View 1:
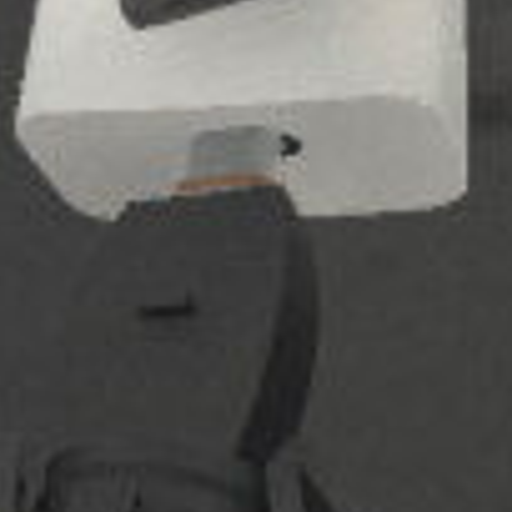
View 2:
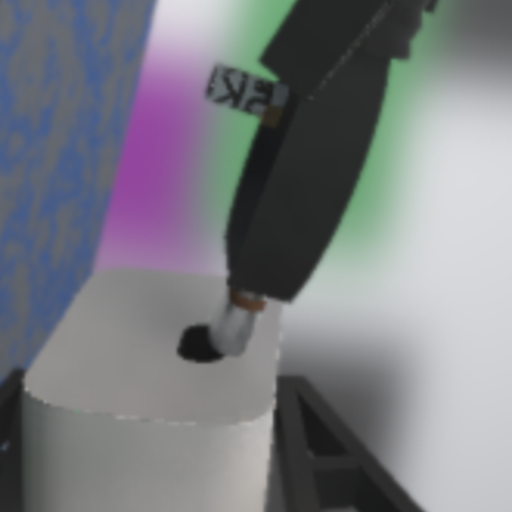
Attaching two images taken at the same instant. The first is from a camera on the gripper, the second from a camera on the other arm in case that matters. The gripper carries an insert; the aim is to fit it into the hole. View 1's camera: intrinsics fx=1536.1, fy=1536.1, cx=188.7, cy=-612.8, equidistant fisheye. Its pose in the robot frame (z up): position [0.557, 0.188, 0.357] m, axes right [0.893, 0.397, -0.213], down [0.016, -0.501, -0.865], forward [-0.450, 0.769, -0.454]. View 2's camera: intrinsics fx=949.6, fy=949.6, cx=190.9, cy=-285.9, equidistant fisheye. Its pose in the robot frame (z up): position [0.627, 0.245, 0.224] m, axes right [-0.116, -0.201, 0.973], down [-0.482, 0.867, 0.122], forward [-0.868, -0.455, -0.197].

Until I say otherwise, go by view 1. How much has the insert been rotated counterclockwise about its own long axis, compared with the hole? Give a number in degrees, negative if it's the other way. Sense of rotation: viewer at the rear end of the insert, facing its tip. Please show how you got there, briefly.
Across its tip, its midline runs from (191, 148) to (279, 136)
Matched to the hole, that would run from (189, 144) to (281, 140)
So it's rolled about 8° counterclockwise
Final answer: 8
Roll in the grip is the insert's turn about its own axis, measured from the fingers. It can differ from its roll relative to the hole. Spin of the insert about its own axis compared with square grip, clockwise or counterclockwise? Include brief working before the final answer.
Across its tip, its midline runs from (191, 148) to (279, 136)
Square in the fingers, that would run from (188, 136) to (282, 148)
So it's rolled about 23° counterclockwise
Final answer: counterclockwise
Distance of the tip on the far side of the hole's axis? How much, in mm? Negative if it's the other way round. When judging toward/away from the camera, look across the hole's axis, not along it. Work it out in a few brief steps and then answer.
View 1: tip at (235, 142), hole at (247, 146)
View 2: tip at (225, 337), hole at (203, 342)
Let g be the gap along the axis, d the offset away from view 1's camera, and s the offset to the right in view 1
s ≈ -1.3 mm
In view 1 it looks -0.3 mm out along the axis: 0.9 g + 0.45 d = -0.3
In view 2 it looks 2.8 mm across the axis (right is positive): -0.93 d - 0.36 s = 2.8
Solving: g = 0.9 mm, d = -2.5 mm
Final answer: -2.5
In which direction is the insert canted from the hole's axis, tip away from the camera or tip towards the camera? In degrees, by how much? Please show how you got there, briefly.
If it were straight, the insert would be seen about 63° from end-on
It's seen about 47° from end-on
Its rear end leans 63 - 47 = 16° towards the camera, so its tip points away from the camera
Final answer: away, 16°
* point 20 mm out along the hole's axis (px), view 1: (232, 311)
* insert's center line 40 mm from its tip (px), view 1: (166, 442)
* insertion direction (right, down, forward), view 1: [0.09, -0.58, 0.81]
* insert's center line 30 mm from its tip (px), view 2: (307, 143)
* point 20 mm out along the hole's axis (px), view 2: (212, 208)
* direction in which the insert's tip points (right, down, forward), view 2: [-0.34, 0.93, -0.16]
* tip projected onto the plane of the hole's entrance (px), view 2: (225, 343)
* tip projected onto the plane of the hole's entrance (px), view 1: (235, 135)
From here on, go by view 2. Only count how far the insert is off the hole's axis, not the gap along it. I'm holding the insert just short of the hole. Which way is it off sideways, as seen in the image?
Right.
